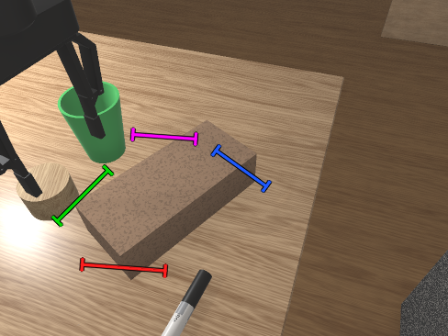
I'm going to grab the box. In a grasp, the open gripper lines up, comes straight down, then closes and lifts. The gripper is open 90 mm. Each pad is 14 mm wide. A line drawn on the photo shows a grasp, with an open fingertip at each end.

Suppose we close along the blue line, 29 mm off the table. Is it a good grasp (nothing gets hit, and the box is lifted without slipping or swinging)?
No
